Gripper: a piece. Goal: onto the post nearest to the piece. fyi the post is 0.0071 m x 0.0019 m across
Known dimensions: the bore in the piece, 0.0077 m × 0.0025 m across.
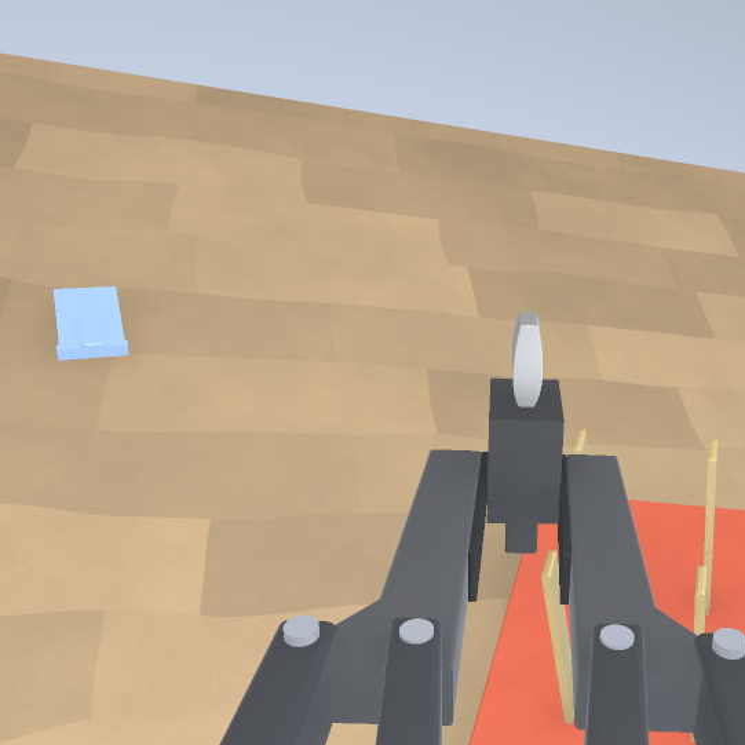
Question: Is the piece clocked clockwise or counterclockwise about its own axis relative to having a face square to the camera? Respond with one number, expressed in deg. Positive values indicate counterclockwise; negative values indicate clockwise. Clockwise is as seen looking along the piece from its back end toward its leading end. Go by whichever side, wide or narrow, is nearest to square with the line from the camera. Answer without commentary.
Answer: 2
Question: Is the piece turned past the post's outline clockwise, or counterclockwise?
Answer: counterclockwise
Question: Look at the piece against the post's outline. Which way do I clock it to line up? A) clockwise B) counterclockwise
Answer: A
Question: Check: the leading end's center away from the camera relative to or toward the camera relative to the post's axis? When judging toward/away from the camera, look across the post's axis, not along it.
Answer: Toward
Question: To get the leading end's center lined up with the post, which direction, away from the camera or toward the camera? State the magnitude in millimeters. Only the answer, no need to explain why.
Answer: Away, 1.8 mm
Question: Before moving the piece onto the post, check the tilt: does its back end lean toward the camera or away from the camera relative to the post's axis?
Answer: Away
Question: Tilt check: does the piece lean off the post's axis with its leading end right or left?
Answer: Left
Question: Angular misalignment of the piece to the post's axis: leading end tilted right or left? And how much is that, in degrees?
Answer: Left, 10°
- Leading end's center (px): (520, 537)
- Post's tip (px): (549, 562)
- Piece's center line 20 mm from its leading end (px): (523, 448)
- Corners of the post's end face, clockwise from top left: (548, 548), (556, 549), (549, 576), (541, 575)
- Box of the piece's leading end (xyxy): [504, 522, 536, 554]
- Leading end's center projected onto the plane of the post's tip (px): (526, 573)
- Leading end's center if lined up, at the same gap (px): (543, 526)
